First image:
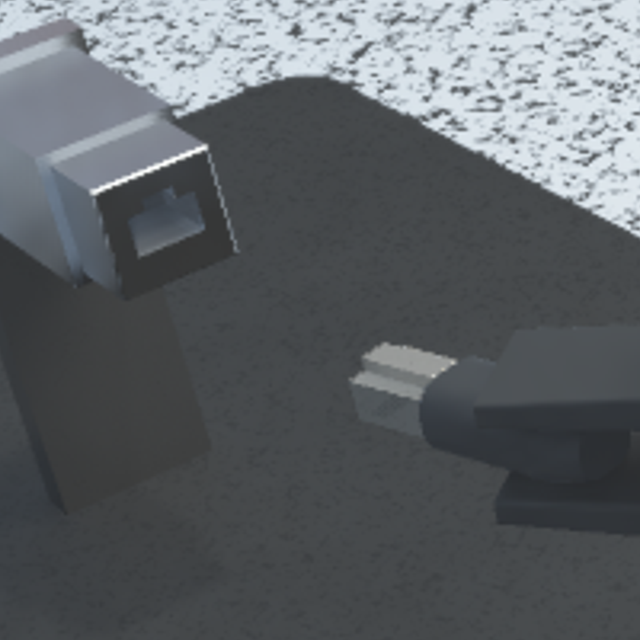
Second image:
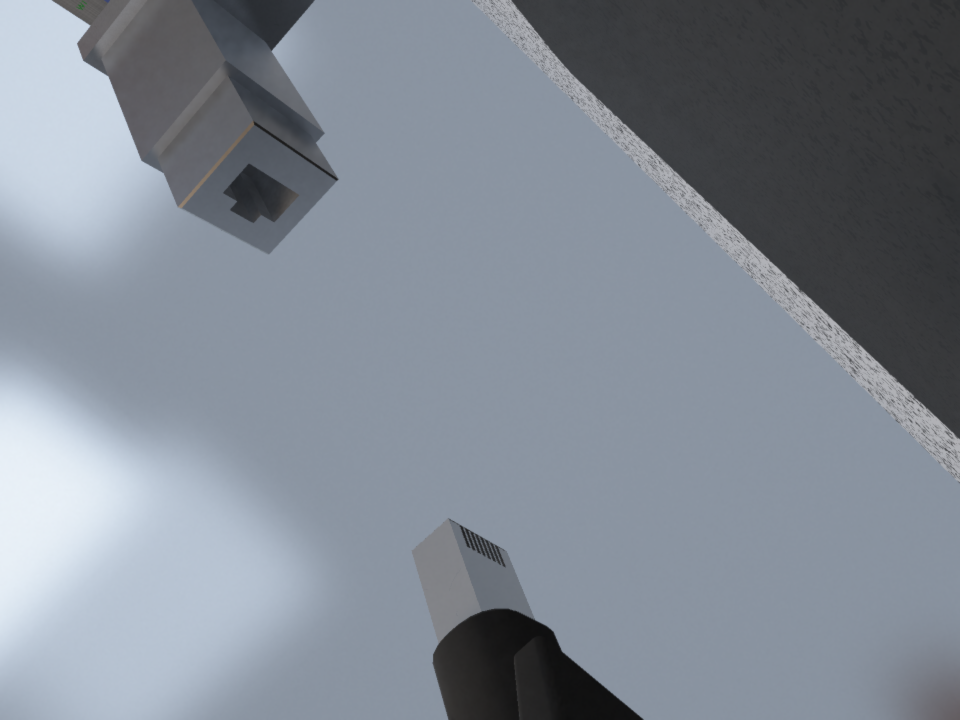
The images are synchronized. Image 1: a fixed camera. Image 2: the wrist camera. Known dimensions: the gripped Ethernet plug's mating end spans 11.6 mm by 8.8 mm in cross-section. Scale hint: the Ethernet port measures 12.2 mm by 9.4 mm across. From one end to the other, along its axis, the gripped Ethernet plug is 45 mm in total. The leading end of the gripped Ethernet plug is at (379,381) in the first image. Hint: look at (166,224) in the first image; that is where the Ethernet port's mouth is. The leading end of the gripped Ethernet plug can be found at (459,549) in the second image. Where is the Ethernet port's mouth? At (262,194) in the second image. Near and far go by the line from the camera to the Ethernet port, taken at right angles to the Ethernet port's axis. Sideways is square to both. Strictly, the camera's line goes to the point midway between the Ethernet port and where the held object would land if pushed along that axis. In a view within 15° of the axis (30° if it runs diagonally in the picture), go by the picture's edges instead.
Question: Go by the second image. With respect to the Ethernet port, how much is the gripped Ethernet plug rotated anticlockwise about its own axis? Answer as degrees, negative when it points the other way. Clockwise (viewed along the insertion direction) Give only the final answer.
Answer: -1
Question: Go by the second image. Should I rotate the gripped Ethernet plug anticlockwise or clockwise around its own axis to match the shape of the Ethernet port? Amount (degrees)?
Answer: 1 deg anticlockwise
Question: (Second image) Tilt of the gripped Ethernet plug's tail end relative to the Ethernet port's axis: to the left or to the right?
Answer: Left
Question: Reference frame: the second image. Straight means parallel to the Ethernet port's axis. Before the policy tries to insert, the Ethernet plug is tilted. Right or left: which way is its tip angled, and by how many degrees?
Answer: Right, 7 degrees
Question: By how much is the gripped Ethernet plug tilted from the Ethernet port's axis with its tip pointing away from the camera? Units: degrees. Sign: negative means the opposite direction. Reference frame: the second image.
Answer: 16
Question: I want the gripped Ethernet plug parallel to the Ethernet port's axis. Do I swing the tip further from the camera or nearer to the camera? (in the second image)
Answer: Nearer
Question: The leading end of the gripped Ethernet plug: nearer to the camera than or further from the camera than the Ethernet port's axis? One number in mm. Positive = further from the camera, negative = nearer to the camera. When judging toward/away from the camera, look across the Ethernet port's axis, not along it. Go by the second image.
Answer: 2.7
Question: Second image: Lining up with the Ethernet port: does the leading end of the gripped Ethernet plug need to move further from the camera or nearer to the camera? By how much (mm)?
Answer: 2.7 mm nearer
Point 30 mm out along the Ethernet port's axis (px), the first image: (249,278)
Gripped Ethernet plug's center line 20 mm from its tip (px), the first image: (478,409)
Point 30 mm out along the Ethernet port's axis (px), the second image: (318,301)
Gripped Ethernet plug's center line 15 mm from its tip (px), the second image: (494,646)
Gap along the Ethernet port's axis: 78.0 mm
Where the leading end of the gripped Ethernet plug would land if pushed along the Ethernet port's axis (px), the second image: (274,201)
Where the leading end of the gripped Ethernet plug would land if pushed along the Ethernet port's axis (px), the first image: (150,230)
